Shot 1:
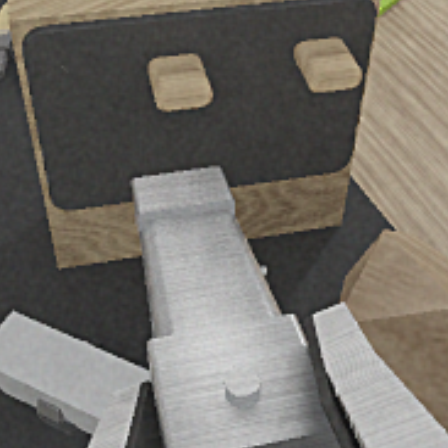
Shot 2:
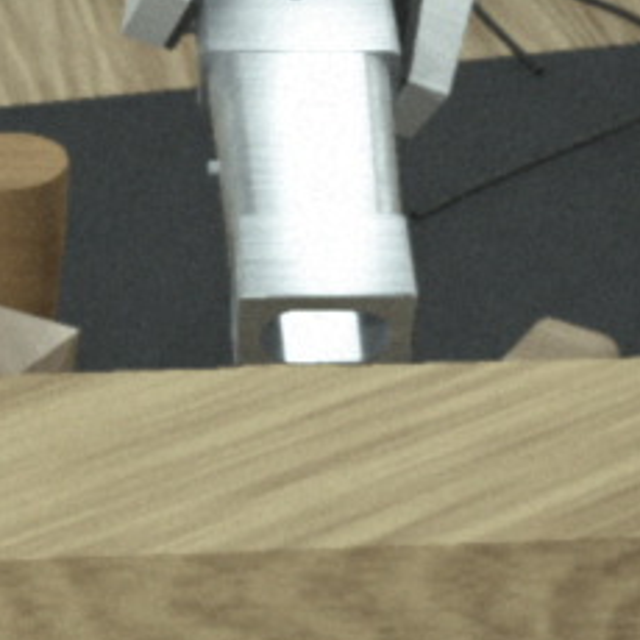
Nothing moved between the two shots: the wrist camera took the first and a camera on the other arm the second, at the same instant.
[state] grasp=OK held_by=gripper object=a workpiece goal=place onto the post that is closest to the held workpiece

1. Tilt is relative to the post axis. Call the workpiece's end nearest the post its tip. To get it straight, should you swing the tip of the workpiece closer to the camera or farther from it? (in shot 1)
closer

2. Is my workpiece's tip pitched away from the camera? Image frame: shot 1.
Yes.

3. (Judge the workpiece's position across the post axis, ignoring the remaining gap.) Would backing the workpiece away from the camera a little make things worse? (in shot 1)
Yes

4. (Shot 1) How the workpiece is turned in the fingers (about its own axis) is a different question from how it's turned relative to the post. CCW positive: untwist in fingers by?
+20.5°

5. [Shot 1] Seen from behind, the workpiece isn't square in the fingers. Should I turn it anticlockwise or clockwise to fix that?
anticlockwise

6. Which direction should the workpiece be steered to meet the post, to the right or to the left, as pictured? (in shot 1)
It should be steered to the right.

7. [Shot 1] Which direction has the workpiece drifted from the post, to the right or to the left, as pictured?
It has drifted to the left.

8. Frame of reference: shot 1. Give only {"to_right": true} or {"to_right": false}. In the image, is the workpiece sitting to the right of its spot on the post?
{"to_right": false}
